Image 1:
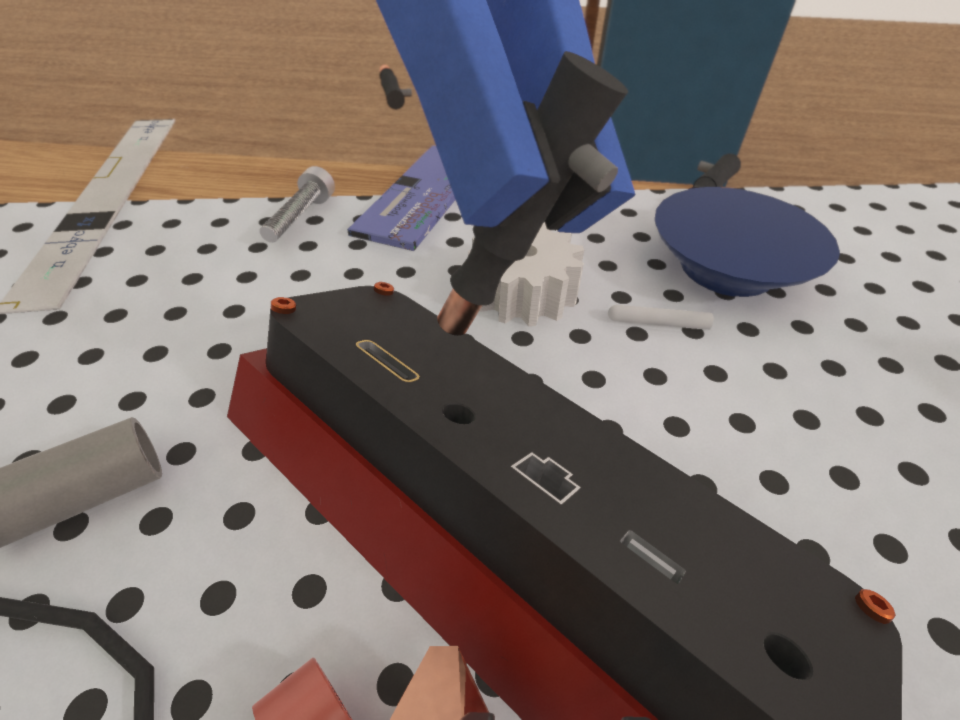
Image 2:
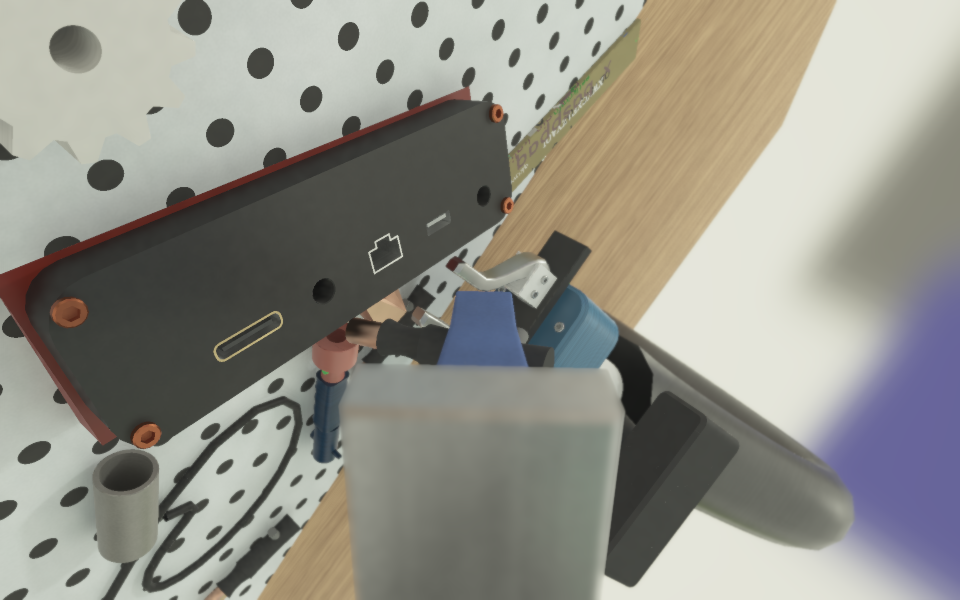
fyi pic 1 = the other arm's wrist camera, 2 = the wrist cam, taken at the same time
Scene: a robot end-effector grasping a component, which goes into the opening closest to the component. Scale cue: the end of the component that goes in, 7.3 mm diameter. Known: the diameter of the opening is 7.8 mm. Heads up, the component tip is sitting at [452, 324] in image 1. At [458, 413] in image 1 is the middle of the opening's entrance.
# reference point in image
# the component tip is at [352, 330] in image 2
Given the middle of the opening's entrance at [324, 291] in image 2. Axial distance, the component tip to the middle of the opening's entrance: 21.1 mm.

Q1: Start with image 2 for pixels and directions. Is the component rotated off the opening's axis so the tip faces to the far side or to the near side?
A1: Near side
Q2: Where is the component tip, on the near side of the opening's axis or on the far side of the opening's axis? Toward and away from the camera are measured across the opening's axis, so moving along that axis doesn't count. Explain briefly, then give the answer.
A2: Image 2: tip at [352, 330], opening at [324, 291]
Image 1: tip at [452, 324], opening at [458, 413]
Let g be the gap along the axis, d the offset away from image 2's camera, and s the offset downward in image 2
s ≈ 7.0 mm
In image 2 it looks 11.2 mm out along the axis: 0.63 g + 0.78 d - 0.02 s = 11.2
In image 1 it looks 18.2 mm out along the axis: 0.83 g - 0.55 d - 0.09 s = 18.2
Solving: g = 21.1 mm, d = -2.5 mm
=> Near side
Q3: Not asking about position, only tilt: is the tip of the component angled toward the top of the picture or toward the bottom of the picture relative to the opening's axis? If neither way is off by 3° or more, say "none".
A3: Down
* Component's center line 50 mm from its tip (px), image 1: [574, 110]
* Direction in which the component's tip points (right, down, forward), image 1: [-0.43, 0.65, 0.63]
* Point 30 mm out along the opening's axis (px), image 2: [390, 318]
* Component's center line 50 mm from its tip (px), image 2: [523, 365]
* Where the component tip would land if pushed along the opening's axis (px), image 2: [308, 309]
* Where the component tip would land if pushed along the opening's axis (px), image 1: [430, 401]
